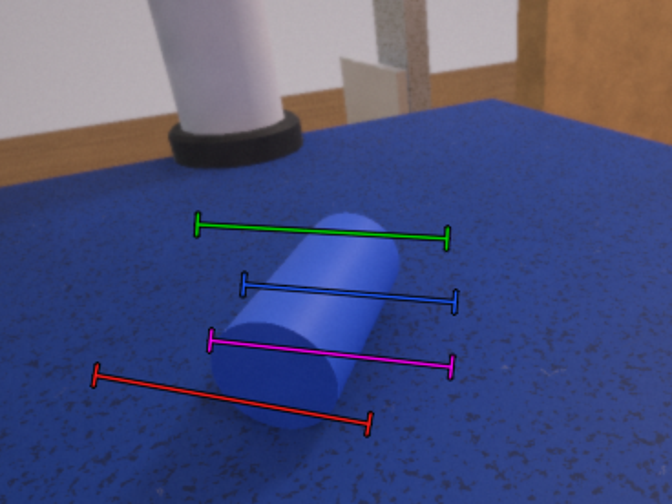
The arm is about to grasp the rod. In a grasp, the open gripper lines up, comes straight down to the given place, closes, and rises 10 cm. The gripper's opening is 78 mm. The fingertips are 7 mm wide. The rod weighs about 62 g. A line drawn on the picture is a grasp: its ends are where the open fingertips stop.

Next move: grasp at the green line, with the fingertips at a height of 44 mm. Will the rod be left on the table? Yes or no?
Yes
